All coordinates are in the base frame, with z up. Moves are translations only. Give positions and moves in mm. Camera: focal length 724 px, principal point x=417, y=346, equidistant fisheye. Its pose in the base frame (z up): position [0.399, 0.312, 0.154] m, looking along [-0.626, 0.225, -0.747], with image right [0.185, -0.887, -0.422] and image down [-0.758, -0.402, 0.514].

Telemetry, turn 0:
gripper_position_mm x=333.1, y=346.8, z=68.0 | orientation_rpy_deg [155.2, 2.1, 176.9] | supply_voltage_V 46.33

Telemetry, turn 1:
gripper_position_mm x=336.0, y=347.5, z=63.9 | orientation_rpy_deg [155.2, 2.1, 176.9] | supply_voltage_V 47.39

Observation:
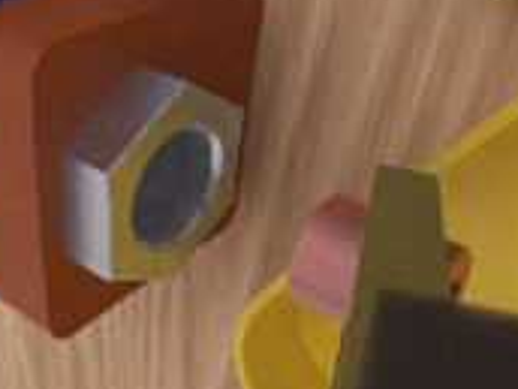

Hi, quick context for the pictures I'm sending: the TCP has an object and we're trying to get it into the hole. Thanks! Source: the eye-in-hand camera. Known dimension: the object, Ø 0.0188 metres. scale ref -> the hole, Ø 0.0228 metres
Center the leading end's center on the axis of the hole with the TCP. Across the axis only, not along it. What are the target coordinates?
x=332.8, y=347.7, z=62.0
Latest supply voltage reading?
47.39 V
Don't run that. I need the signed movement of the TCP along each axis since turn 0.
x=2.9, y=0.7, z=-4.1
